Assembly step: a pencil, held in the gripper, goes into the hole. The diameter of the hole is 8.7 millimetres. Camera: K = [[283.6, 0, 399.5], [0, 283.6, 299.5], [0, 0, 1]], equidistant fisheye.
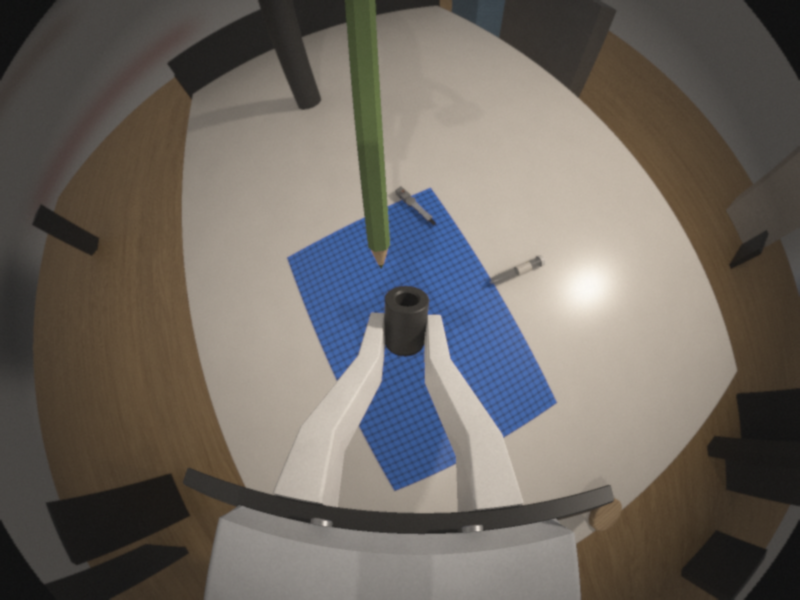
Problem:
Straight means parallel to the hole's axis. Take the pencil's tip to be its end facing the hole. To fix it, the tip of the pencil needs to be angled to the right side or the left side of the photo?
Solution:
It needs to be angled to the left side.
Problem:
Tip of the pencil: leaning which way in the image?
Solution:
Right
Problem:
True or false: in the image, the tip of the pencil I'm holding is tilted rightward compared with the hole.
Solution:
True
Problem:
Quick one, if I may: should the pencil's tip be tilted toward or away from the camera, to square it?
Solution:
Toward
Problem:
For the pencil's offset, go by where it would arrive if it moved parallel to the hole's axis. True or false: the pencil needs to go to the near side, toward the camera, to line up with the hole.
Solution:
True
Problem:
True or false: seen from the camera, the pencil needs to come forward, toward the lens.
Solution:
True
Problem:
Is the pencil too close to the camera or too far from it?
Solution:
Too far
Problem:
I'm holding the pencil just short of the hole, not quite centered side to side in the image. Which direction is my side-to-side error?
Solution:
Leftward.
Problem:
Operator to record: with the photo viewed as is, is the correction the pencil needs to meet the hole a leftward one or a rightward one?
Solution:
Rightward
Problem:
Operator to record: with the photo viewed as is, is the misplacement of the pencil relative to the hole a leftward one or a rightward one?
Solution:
Leftward
